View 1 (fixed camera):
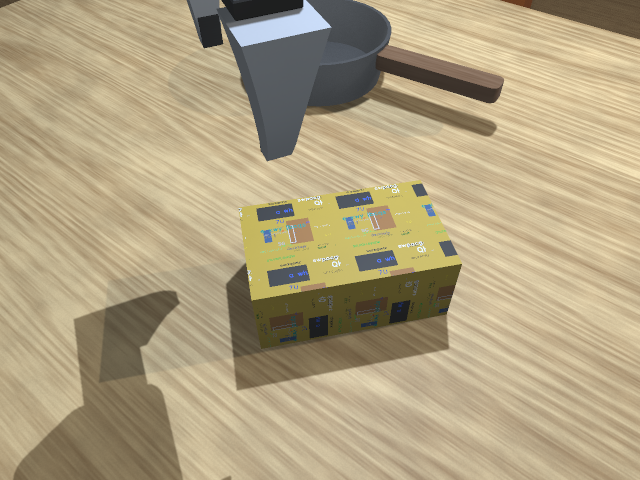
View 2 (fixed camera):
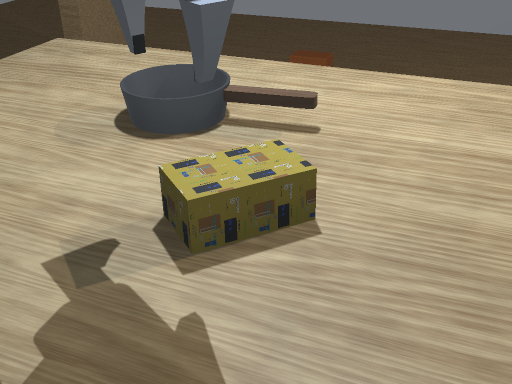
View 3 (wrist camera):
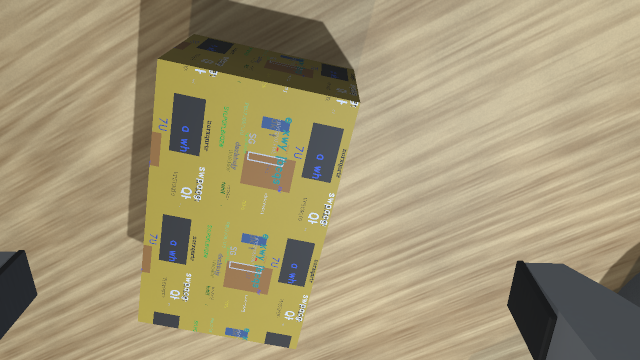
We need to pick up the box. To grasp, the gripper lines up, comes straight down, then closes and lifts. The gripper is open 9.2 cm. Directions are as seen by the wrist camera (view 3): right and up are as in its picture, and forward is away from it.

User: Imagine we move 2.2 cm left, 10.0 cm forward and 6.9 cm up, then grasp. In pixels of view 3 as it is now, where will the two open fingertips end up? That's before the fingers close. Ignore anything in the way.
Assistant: (123, 49) and (356, 54)

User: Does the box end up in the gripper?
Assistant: No.
